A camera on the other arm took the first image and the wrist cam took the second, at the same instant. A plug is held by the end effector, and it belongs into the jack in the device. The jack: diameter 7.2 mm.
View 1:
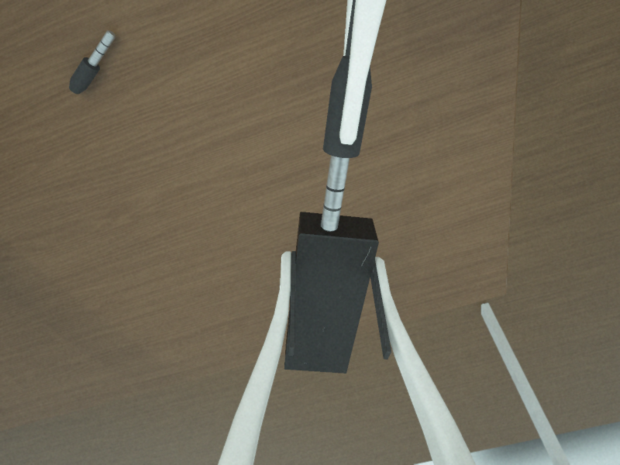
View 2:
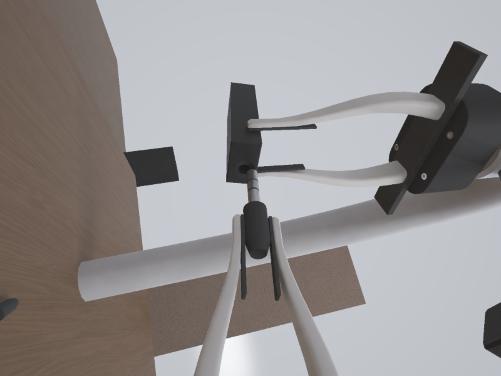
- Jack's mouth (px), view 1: (329, 226)
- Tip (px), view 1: (328, 228)
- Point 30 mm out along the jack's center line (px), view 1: (341, 150)
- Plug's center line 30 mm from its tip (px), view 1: (341, 150)
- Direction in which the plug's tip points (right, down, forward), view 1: [-0.11, 0.82, 0.55]
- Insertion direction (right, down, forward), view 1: [-0.11, 0.83, 0.55]
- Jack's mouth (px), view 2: (244, 169)
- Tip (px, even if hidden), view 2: (251, 172)
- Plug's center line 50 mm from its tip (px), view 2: (257, 240)
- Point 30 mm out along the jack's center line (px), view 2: (246, 205)
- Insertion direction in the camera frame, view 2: [-0.05, -0.68, 0.73]
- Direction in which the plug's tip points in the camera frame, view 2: [-0.06, -0.68, 0.73]
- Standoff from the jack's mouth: 0.0017 m
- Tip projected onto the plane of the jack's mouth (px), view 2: (251, 170)
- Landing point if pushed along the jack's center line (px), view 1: (328, 232)
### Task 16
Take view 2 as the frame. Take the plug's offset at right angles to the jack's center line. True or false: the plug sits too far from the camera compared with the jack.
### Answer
True
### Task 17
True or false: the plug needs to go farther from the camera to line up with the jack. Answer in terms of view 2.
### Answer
False
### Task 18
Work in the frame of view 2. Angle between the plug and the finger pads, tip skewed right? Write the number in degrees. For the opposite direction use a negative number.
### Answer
-1
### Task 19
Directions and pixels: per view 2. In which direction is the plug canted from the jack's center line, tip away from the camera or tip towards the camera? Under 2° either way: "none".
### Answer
none
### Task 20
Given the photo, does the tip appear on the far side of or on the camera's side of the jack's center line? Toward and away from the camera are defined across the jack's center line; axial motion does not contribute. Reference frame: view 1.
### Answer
Camera's side
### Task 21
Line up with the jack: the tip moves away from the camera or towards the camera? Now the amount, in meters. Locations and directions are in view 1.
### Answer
Away, 0.0044 m
